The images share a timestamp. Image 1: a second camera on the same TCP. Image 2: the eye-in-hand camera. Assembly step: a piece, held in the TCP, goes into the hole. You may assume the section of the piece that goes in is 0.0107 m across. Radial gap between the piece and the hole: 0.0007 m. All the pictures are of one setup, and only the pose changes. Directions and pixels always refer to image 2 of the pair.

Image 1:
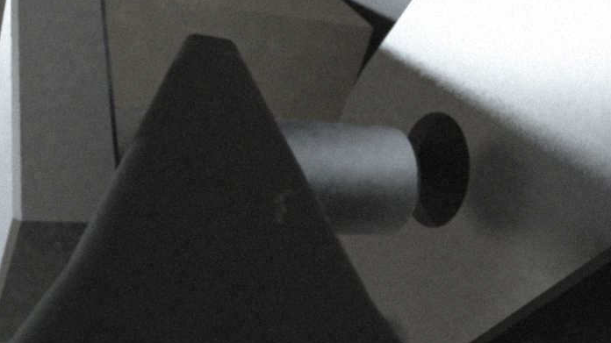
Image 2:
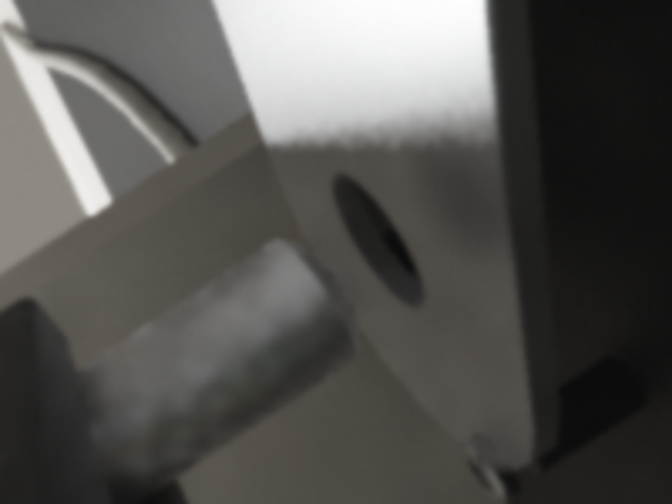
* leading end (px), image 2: [326, 292]
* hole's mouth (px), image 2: [376, 241]
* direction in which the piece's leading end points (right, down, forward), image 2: [0.83, -0.55, -0.04]
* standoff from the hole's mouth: 0.006 m

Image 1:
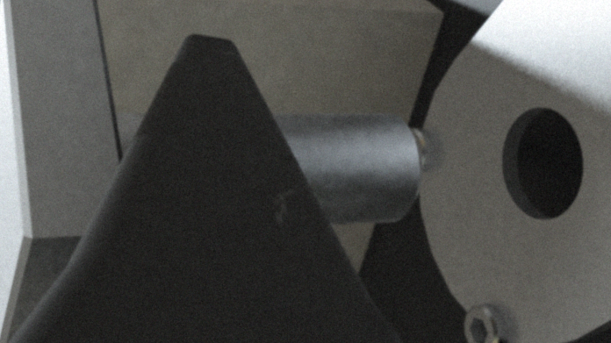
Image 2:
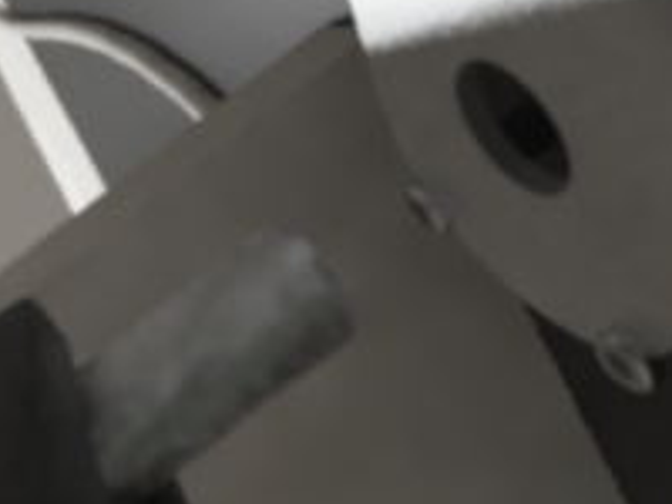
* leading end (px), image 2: [318, 275]
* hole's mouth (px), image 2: [510, 129]
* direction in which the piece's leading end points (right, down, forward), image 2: [0.80, -0.60, -0.02]
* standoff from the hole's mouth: 0.018 m

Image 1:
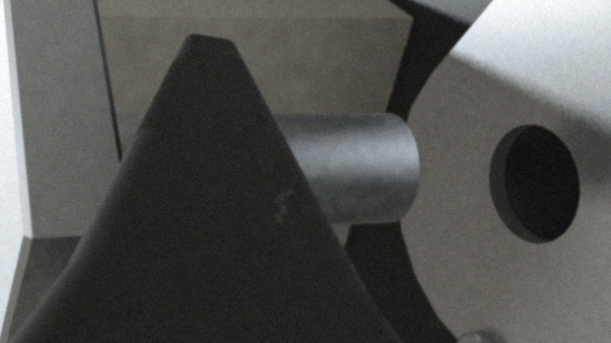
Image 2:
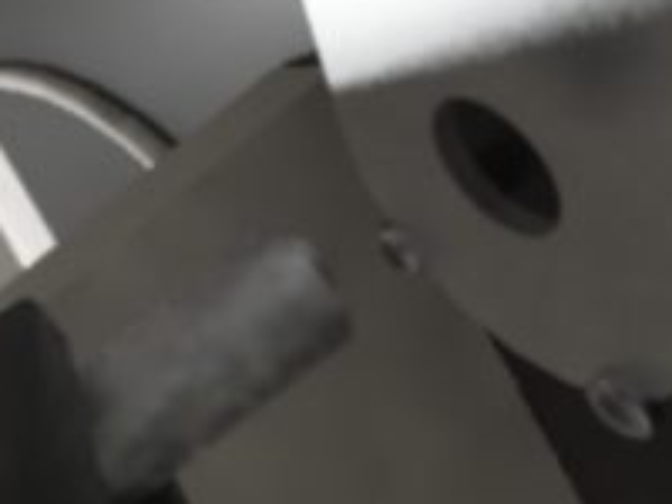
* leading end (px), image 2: [318, 275]
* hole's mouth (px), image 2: [493, 169]
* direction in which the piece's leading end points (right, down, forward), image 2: [0.80, -0.60, -0.02]
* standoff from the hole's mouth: 0.013 m

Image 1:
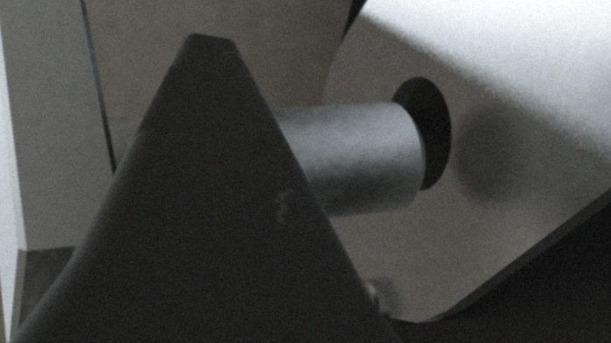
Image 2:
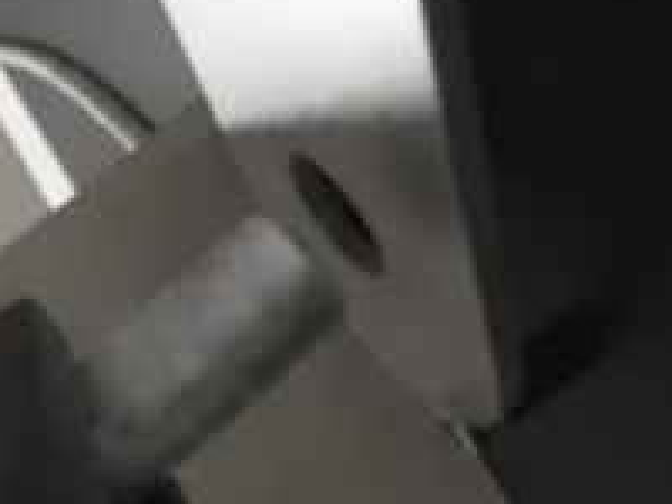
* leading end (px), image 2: [309, 261]
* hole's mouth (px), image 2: [335, 216]
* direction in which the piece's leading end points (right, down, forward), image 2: [0.76, -0.65, -0.05]
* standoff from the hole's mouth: 0.005 m

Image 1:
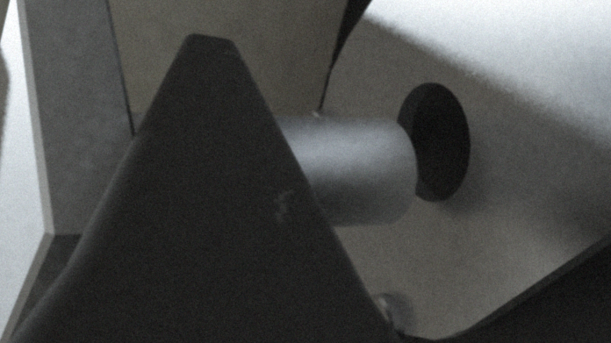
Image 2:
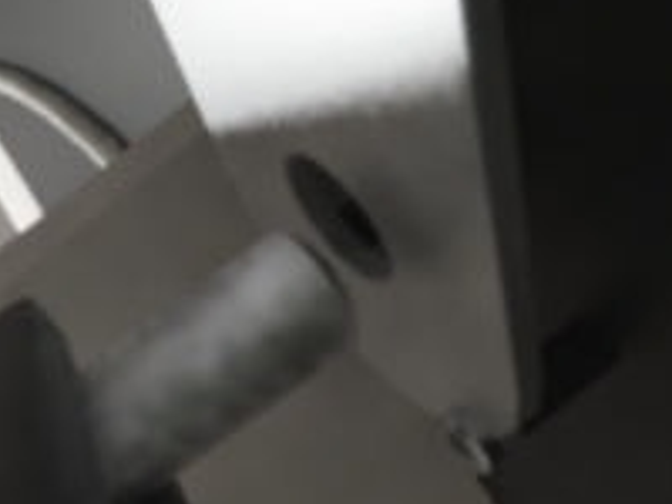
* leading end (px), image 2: [322, 282]
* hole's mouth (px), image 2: [337, 219]
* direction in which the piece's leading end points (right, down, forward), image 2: [0.81, -0.58, 0.04]
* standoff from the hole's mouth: 0.003 m
